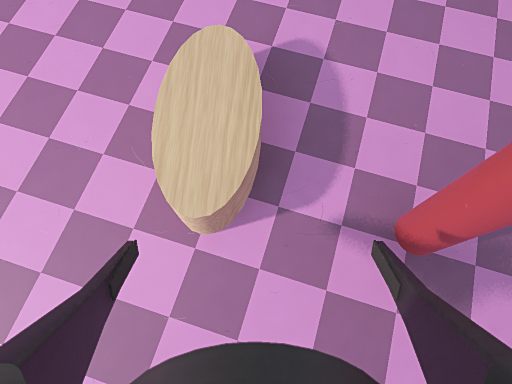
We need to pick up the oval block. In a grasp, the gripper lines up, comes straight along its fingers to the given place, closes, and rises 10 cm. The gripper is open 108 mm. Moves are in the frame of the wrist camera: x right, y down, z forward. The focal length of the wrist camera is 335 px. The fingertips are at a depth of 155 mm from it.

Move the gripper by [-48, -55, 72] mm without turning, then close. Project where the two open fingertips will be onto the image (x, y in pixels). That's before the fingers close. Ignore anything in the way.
[104, 148] and [264, 148]

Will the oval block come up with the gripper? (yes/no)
yes

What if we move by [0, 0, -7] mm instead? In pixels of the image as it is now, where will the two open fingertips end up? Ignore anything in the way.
[132, 249] and [377, 249]

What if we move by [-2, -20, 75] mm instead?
[173, 199] and [331, 199]

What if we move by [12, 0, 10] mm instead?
[170, 243] and [390, 243]

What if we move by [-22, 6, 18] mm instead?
[108, 252] and [317, 252]
